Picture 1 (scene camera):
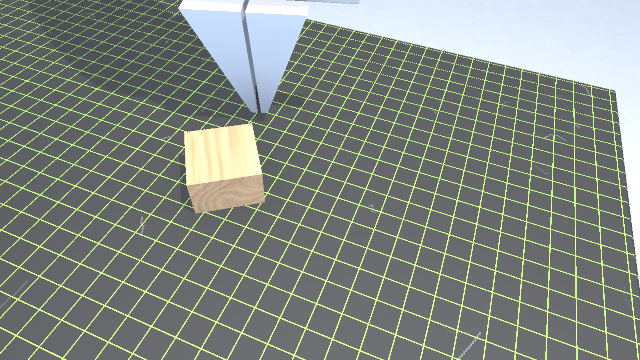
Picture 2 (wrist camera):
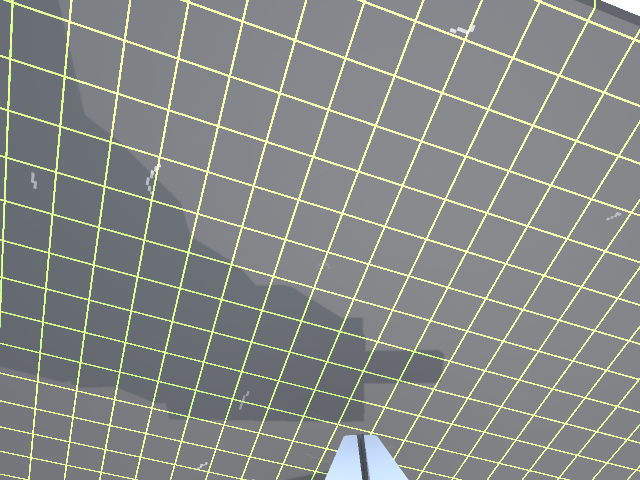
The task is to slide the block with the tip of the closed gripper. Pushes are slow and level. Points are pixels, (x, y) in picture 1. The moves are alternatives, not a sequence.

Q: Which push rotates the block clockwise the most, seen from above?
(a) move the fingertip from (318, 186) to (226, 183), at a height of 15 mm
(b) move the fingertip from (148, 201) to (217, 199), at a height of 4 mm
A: (a)

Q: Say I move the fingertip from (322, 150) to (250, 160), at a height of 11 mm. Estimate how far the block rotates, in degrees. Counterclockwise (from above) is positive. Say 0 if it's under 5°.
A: 0

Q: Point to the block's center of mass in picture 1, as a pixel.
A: (224, 167)

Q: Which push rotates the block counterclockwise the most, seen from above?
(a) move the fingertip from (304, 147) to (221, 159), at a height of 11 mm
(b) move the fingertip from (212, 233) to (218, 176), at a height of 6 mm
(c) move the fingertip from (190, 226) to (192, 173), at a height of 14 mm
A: (a)

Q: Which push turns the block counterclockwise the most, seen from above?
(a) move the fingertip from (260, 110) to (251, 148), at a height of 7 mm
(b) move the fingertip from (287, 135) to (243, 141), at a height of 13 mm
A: (b)
